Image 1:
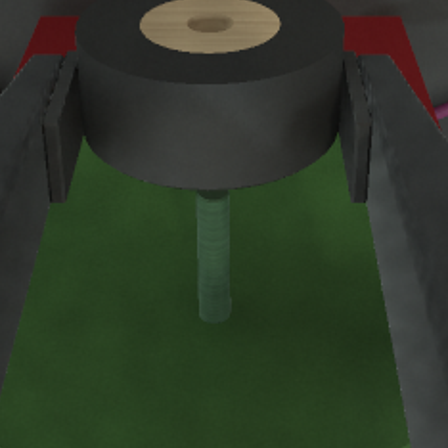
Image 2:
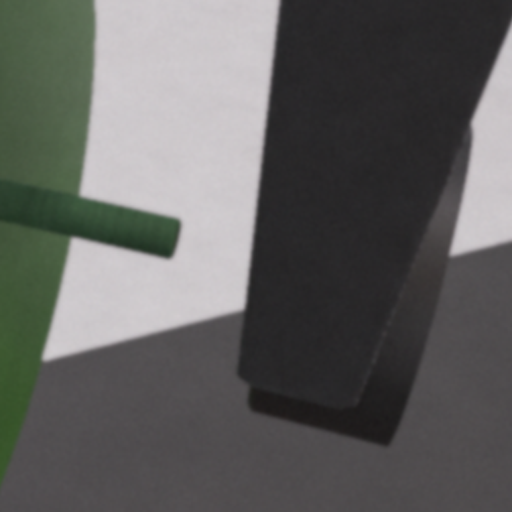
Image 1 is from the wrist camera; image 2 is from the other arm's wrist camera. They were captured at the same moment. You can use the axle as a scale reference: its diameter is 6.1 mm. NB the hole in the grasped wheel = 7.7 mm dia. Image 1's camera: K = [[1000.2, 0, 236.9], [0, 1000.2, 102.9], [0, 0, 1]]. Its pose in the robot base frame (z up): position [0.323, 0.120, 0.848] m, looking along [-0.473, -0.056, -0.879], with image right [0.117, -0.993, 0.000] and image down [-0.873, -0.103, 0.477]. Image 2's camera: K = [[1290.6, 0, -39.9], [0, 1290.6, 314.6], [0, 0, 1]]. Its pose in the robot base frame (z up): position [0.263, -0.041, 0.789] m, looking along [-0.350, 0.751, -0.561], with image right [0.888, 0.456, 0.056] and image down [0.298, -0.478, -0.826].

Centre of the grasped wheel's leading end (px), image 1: [211, 123]
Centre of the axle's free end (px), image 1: [212, 191]
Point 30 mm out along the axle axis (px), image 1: [210, 39]
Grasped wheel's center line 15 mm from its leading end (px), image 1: [210, 43]
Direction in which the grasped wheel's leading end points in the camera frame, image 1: [0.00, 0.88, 0.48]
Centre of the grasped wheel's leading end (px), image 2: [285, 255]
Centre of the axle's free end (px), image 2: [177, 239]
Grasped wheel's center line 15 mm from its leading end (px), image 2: [398, 281]
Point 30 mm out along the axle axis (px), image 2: [396, 290]
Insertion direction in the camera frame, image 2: [-0.94, -0.24, 0.26]
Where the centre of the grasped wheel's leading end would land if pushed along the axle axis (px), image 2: [178, 231]
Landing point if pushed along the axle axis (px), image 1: [212, 195]

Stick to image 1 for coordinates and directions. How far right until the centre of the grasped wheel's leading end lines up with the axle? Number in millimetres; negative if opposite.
0

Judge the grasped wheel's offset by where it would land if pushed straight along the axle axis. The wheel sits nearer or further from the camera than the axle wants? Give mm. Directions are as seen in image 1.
Nearer, 1 mm.

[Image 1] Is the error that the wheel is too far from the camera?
No
